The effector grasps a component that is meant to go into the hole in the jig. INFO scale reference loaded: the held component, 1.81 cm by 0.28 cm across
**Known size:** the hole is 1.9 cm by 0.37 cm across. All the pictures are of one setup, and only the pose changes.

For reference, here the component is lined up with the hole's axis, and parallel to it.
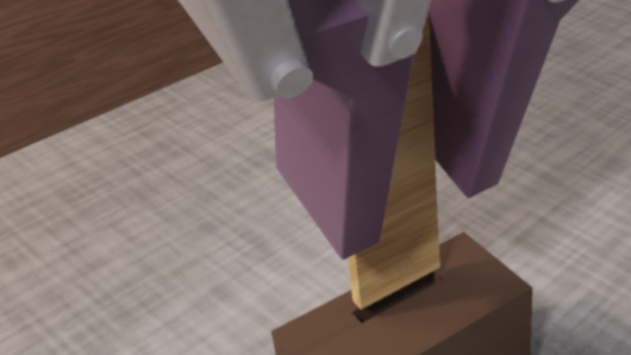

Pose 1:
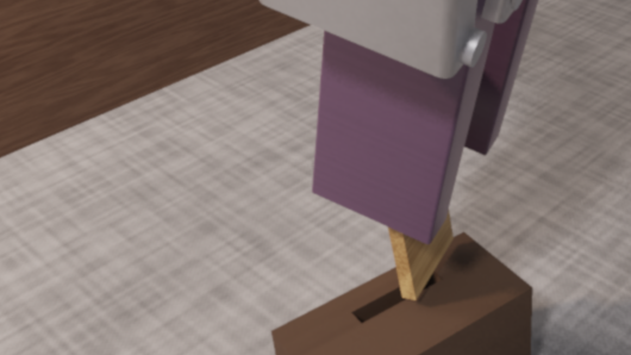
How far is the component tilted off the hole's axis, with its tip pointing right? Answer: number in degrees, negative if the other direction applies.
6
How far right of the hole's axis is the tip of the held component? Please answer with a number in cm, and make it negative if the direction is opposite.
0.6
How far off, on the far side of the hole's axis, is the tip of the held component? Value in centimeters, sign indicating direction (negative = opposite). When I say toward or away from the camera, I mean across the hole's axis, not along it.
0.4
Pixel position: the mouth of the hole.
(398, 295)
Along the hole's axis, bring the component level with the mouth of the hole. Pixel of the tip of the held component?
(429, 277)

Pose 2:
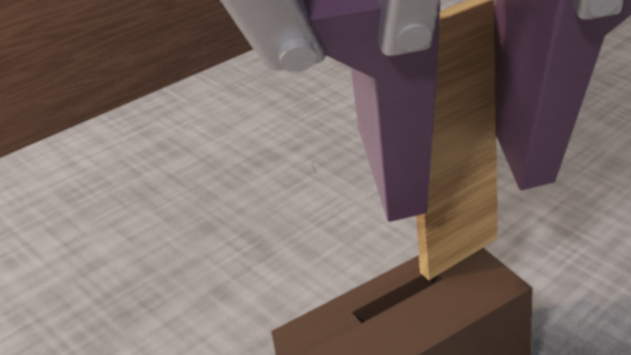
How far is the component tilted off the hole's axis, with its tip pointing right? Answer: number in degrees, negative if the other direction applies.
1
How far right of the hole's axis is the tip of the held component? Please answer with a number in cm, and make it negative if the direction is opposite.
1.3
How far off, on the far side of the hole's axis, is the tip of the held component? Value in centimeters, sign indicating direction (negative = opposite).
1.0
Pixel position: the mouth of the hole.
(398, 295)
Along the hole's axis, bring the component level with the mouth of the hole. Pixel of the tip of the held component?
(460, 257)
